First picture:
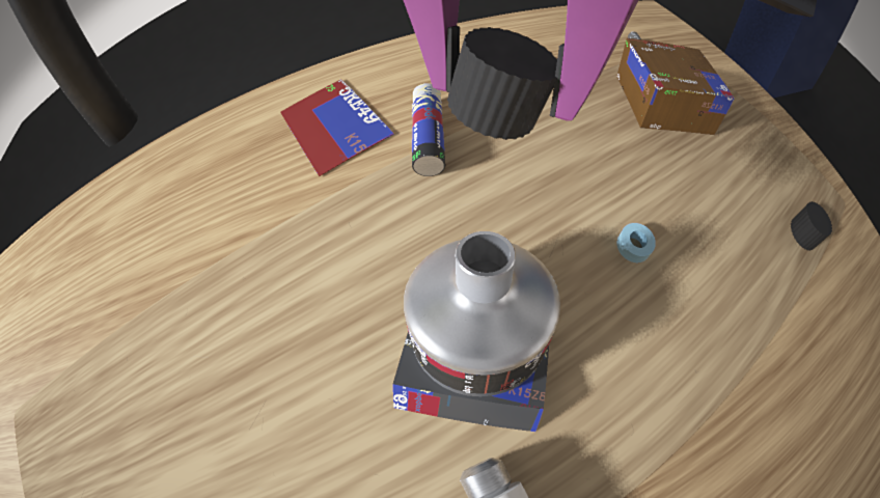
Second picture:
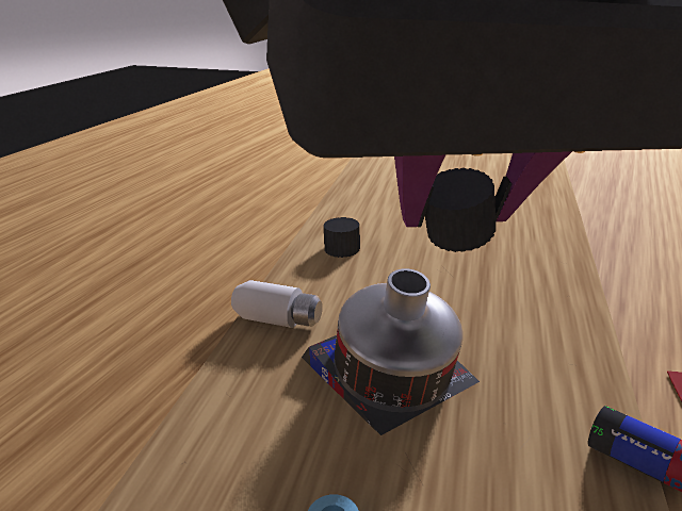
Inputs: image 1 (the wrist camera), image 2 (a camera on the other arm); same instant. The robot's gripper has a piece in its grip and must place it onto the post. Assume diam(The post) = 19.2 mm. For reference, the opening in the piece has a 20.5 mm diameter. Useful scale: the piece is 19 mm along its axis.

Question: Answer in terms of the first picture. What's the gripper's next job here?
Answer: Swing the piece's tail end 15° left and 8° away from the camera, pivoting on its leading end. Move the piece 19.7 mm towards the camera. Then slide it straight on.

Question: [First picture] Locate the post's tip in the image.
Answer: [485, 252]

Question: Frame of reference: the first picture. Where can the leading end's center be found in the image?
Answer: [492, 108]

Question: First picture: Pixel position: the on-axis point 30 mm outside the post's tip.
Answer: [490, 178]

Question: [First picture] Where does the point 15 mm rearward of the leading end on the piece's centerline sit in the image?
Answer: [508, 65]

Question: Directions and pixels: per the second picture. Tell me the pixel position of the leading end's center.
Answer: [461, 229]

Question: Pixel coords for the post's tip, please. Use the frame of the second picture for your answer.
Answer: [409, 281]

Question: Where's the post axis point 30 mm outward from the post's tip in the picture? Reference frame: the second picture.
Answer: [420, 225]

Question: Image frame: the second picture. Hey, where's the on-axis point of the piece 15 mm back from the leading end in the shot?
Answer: [458, 198]

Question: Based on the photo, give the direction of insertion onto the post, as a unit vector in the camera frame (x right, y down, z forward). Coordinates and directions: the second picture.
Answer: [-0.08, 0.80, 0.60]

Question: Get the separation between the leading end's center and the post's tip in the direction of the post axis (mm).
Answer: 39.6 mm

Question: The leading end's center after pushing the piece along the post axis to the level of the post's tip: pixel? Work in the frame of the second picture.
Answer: [441, 306]

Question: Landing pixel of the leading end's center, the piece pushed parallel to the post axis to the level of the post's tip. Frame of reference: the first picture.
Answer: [487, 209]
